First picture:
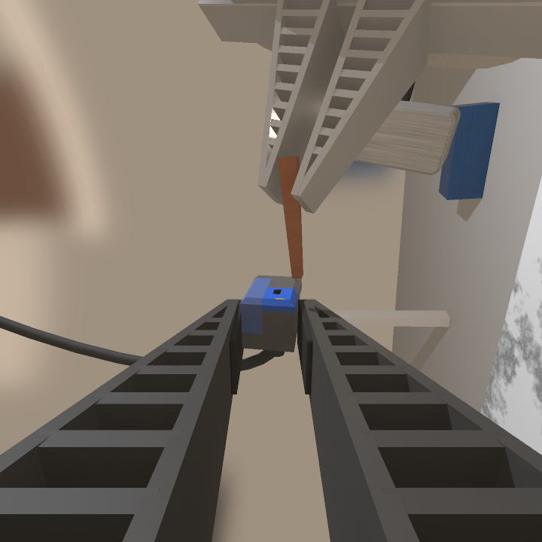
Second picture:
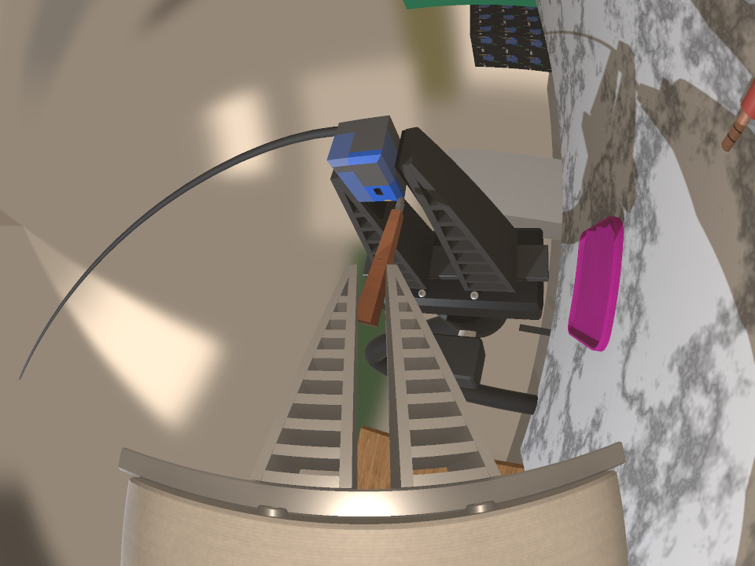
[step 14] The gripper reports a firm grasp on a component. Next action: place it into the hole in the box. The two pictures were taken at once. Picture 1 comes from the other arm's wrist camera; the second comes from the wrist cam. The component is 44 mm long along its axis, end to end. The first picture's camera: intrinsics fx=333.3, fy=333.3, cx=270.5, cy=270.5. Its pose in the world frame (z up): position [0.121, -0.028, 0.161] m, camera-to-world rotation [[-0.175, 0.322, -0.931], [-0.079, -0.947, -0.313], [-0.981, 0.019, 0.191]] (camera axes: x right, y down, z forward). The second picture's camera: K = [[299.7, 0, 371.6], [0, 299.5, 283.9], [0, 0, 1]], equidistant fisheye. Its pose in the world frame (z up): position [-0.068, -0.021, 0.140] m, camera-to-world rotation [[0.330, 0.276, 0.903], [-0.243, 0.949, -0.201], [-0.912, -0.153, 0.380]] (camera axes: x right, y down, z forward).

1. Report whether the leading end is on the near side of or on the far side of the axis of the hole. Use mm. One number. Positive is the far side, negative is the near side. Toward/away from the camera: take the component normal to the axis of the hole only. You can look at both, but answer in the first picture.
-3.7
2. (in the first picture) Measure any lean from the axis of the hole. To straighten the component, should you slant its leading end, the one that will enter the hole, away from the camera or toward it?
away
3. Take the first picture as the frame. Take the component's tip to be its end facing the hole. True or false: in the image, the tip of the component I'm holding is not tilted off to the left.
True
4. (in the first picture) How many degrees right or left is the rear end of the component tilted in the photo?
5° left.
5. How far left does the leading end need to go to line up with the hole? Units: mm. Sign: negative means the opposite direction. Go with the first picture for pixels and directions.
7.5
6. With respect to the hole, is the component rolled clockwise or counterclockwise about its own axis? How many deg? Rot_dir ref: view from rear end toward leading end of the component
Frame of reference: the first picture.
Unclear from this view: somewhere between 8° clockwise and 23° counterclockwise. I'd look again from closer, or from another side.
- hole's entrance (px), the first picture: (277, 291)
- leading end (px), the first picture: (299, 292)
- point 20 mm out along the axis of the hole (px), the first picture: (277, 236)
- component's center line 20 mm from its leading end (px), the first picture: (294, 234)
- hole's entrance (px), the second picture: (378, 191)
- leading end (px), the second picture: (401, 198)
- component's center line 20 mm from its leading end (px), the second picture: (386, 251)
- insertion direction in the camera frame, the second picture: [0.17, -0.96, 0.23]
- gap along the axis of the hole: 1.3 mm
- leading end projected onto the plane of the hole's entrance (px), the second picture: (402, 195)
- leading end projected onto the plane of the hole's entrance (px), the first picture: (298, 296)
